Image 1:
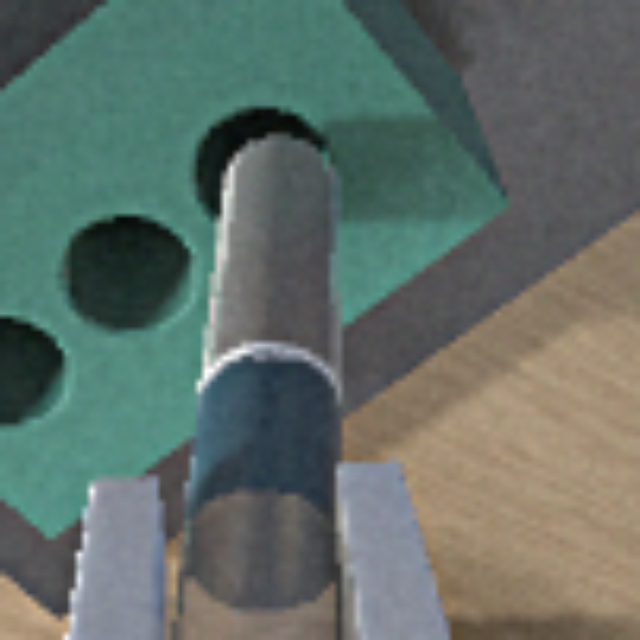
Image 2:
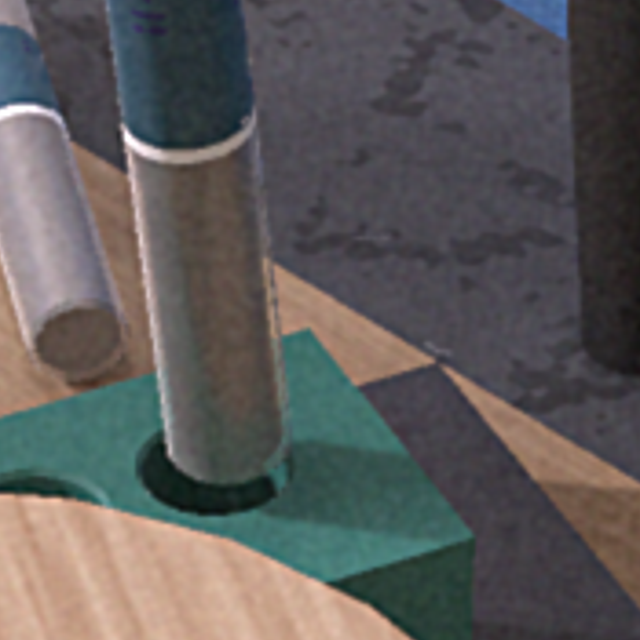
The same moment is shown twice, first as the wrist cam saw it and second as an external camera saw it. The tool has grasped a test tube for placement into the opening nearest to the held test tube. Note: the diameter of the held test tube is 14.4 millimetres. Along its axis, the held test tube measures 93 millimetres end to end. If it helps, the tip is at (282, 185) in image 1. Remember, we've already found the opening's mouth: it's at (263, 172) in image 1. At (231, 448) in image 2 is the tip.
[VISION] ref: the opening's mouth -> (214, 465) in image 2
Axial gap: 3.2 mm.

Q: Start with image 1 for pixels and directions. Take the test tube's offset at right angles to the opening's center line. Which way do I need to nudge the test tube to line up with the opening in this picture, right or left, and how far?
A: Left, 2.1 mm
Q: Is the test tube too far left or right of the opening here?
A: right
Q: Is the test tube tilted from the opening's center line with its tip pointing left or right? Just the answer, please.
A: Right
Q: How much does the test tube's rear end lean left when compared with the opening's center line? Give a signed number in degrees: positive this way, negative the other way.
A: 5
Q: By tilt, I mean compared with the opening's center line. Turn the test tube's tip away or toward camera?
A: away
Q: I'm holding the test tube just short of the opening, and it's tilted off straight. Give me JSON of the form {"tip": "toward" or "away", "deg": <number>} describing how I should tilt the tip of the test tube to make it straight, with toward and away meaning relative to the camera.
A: {"tip": "away", "deg": 2}
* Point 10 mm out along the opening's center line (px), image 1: (267, 208)
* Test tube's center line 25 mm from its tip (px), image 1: (276, 290)
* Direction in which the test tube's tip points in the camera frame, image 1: [0.02, -0.57, 0.82]
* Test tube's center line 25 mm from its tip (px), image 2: (209, 278)
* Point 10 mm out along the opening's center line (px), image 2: (213, 397)
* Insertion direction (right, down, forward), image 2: [0.03, 0.80, 0.60]
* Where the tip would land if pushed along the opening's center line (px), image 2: (231, 470)
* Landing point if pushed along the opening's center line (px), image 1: (280, 174)
